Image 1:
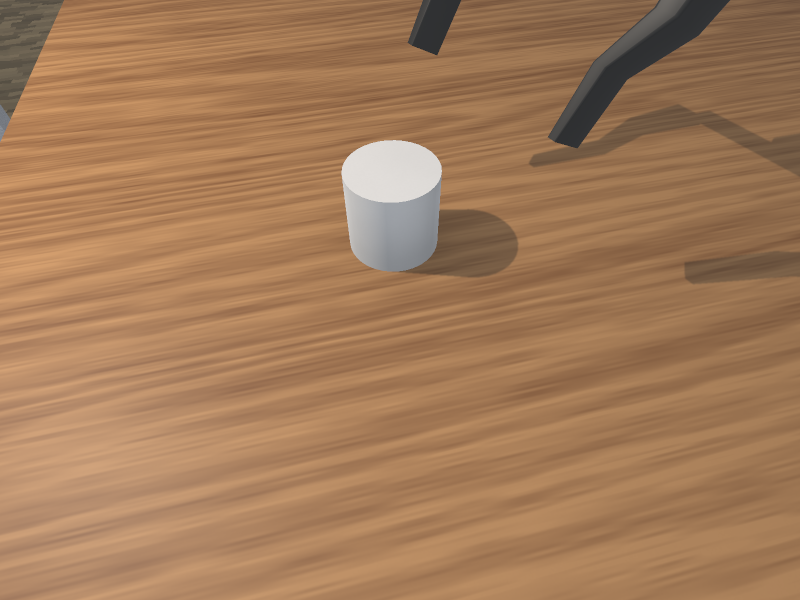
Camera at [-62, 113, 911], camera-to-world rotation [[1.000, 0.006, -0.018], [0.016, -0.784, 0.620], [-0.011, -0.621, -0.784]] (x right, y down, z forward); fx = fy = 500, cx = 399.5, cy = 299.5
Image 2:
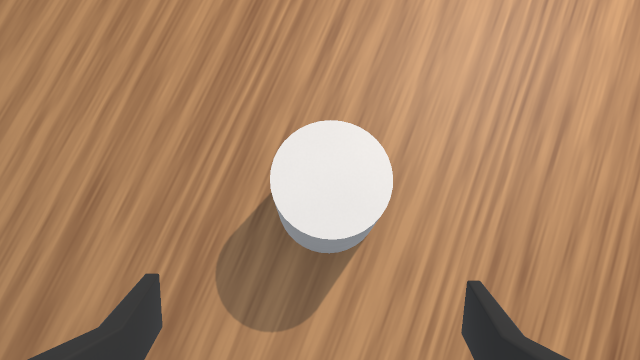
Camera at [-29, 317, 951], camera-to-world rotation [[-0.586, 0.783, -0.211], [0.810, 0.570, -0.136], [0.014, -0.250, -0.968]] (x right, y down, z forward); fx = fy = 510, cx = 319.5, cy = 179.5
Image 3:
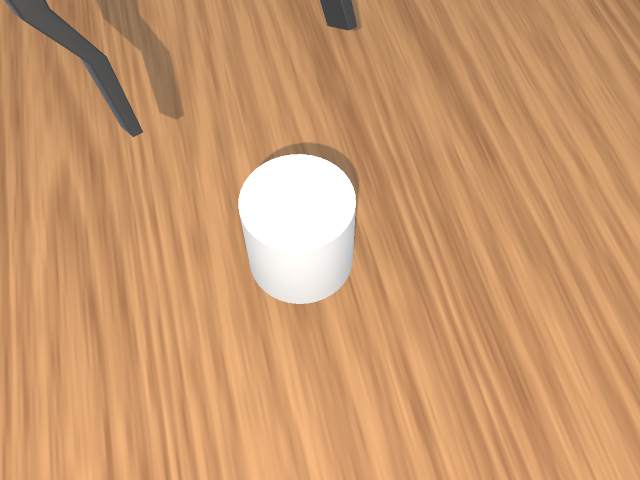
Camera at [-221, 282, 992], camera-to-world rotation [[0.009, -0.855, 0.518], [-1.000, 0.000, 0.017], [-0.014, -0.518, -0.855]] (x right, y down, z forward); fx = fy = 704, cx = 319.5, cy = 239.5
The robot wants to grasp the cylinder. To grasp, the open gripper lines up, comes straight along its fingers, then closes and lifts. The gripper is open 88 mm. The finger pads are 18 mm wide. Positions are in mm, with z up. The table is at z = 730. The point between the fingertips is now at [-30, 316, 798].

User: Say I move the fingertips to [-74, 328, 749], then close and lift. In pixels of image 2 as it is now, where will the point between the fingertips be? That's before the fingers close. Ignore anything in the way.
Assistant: [400, 233]

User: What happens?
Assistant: A finger hits the cylinder on the way in.
